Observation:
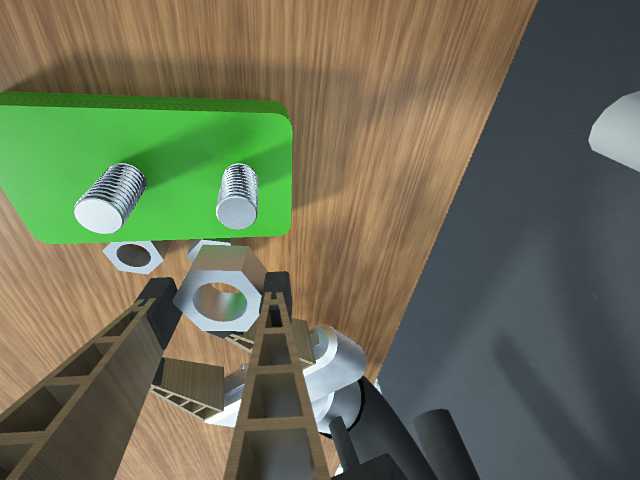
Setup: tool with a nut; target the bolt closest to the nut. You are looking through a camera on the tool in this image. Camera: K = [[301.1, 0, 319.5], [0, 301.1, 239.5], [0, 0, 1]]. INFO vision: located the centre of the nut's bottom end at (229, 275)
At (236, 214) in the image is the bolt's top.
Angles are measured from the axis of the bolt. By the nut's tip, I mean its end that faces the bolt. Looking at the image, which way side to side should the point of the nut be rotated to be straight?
Left
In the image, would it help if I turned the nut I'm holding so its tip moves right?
No
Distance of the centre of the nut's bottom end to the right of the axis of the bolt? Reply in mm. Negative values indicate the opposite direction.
-0.3
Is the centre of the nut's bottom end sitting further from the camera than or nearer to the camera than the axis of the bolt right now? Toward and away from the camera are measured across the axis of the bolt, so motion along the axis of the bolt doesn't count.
further
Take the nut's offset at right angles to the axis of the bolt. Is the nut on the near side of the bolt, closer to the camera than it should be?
No
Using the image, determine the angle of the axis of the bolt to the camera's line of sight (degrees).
33.5 degrees
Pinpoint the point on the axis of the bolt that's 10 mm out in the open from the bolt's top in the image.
(235, 226)
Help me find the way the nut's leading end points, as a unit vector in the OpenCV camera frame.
[-0.04, -0.53, 0.84]
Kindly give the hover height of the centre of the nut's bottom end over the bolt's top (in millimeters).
27.2 mm
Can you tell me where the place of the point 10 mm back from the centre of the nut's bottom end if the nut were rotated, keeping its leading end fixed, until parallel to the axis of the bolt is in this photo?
(227, 292)
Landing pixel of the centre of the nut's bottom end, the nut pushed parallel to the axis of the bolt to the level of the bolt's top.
(233, 237)
